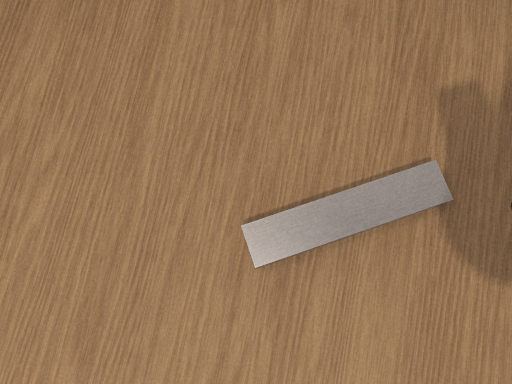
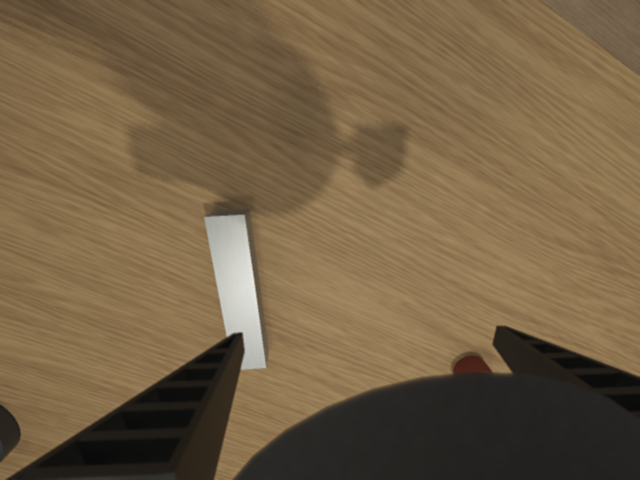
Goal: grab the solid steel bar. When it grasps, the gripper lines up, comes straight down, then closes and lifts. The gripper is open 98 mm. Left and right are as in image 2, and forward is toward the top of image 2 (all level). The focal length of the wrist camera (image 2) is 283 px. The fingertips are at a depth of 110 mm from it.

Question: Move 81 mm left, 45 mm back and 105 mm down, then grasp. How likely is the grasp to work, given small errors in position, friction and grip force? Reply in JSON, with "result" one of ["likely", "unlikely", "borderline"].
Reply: {"result": "borderline"}
